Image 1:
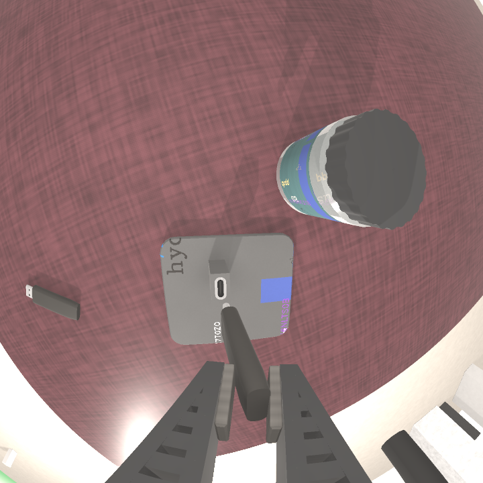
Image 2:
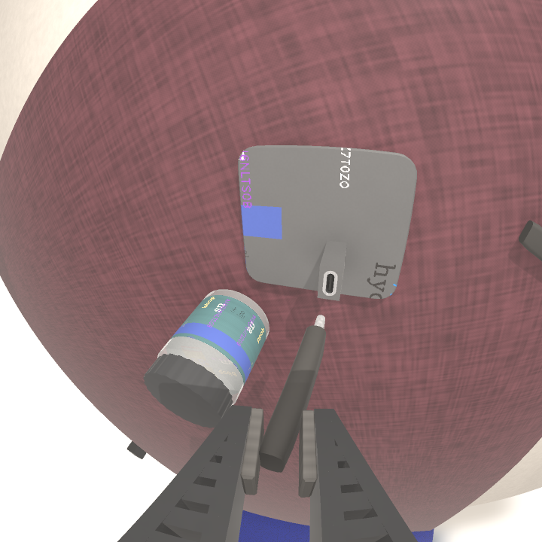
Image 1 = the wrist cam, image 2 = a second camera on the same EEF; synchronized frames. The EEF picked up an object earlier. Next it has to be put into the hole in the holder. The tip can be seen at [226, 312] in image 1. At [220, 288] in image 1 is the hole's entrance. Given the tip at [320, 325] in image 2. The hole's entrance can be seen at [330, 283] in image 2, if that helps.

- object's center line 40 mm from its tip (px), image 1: [254, 396]
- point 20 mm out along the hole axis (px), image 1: [225, 309]
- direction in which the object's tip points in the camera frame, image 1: [-0.20, -0.18, 0.96]
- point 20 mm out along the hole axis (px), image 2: [321, 319]
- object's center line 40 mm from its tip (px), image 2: [275, 451]
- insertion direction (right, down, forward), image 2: [0.31, -0.48, 0.82]
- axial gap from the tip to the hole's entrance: 22.6 mm
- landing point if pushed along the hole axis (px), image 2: [330, 283]
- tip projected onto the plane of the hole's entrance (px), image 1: [220, 288]

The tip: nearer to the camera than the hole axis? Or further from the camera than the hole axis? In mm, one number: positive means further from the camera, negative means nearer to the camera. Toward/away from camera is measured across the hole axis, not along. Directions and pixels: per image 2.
0.0

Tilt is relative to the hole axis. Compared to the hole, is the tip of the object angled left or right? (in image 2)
Right.

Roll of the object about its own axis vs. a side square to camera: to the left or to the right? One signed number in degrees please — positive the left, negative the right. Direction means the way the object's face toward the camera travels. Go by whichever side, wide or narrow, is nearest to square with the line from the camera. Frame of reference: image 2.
8

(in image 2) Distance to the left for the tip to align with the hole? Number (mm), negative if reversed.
0.0
